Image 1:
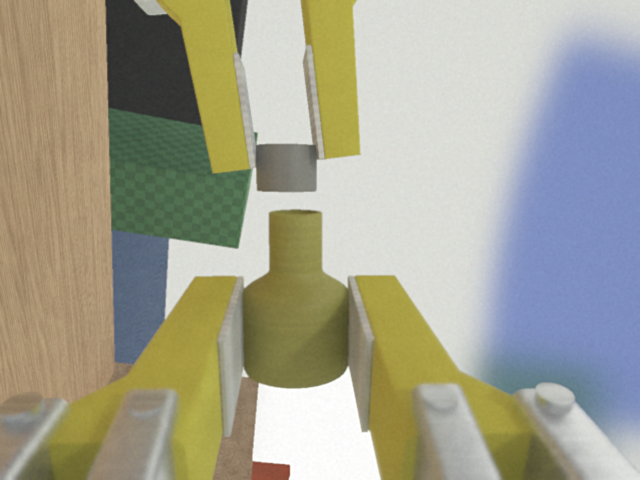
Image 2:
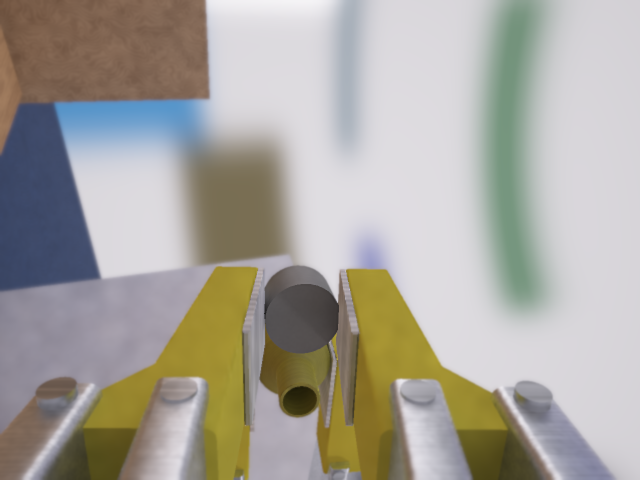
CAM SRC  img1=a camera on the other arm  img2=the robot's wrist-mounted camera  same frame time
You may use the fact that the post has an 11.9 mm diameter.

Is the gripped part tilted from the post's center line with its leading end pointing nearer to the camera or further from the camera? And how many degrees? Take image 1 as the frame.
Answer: Nearer, 2 degrees
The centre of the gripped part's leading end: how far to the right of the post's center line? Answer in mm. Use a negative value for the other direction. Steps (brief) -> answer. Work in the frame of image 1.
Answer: Leading end at [286, 191], post at [295, 212]
Gap along the axis ≈ 2.2 mm
Pushed straight on, it lands at [286, 198]
Its miss has a component of 8.5 px to the left
Scale that way ≈ 3.95 px/mm
Offset = 8.5 / 3.95 = 2.2 mm
So: -2.2
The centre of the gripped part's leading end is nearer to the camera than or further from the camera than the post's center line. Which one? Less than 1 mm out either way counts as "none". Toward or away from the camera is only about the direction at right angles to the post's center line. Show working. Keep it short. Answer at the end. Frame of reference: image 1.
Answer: Image 1: leading end at [286, 191], post at [295, 212]
Image 2: leading end at [296, 297], post at [299, 400]
Let g be the gap along the axis, d the offset away from image 1's camera, and s the offset to the right in image 1
s ≈ -2.2 mm
In image 1 it looks 6.0 mm out along the axis: 0.99 g + 0.11 d = 6.0
In image 2 it looks -24.7 mm out along the axis: 0.62 g - 0.77 d + 0.14 s = -24.7
Solving: g = 2.3 mm, d = 33.6 mm
So: Further
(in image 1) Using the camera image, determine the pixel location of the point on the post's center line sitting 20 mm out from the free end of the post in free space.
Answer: [295, 117]
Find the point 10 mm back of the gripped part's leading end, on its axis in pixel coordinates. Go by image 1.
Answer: [286, 156]
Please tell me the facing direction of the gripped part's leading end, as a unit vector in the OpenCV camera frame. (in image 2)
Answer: [-0.16, -0.28, 0.95]
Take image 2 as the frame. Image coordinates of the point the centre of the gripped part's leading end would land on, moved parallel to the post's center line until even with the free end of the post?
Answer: [296, 293]
